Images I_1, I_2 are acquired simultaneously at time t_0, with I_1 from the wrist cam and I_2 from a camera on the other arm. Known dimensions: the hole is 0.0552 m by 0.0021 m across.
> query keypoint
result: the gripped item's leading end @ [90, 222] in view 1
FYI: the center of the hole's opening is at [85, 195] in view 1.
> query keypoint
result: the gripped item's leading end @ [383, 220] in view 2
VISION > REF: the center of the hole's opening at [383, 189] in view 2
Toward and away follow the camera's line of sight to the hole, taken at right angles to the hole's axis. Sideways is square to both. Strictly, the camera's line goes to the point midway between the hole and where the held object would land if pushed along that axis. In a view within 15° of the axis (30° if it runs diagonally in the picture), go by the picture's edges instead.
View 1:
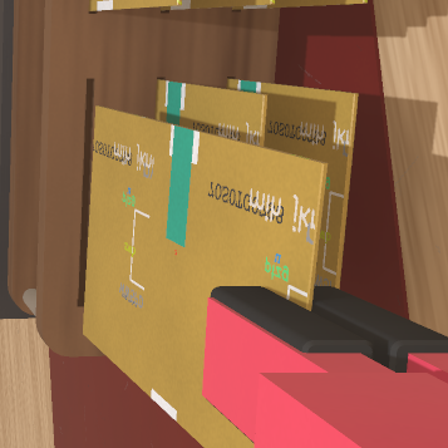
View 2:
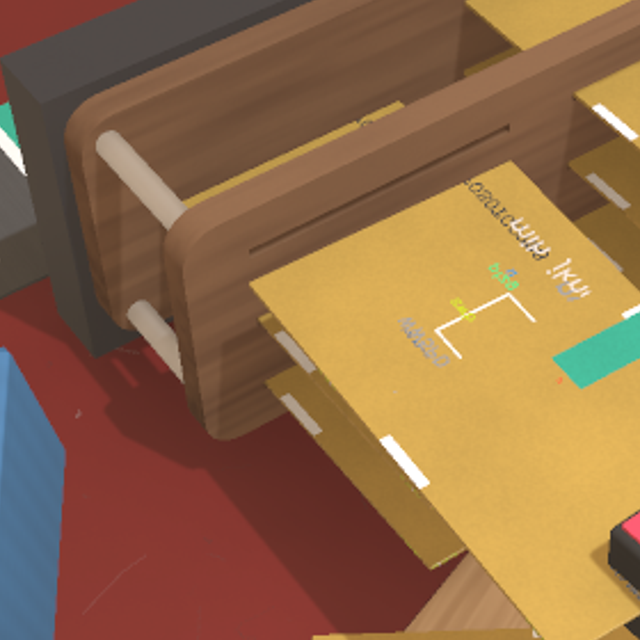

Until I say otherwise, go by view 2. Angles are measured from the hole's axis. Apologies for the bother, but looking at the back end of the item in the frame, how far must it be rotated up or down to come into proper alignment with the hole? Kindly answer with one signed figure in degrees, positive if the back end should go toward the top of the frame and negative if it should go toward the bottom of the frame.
+3°
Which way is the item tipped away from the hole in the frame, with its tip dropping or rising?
rising
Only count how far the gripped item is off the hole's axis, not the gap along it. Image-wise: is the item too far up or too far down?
Too far down
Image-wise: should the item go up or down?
Up
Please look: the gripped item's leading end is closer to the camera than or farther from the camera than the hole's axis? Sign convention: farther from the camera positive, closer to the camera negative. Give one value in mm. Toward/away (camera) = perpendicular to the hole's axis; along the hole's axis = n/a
-3.3
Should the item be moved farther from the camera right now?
Yes
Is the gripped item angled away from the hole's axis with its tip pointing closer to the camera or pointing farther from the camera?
Closer
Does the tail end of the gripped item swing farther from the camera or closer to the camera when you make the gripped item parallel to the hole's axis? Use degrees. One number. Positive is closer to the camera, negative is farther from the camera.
3
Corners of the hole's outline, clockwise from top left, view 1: [85, 79], [94, 79], [85, 305], [77, 305]
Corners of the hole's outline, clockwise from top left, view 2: [250, 249], [508, 124], [507, 133], [251, 258]
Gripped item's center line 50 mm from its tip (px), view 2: [559, 415]
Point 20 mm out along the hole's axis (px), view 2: [450, 254]
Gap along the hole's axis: 7.2 mm
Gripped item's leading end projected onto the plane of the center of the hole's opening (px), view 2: [359, 197]
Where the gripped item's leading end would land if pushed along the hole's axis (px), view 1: [81, 216]
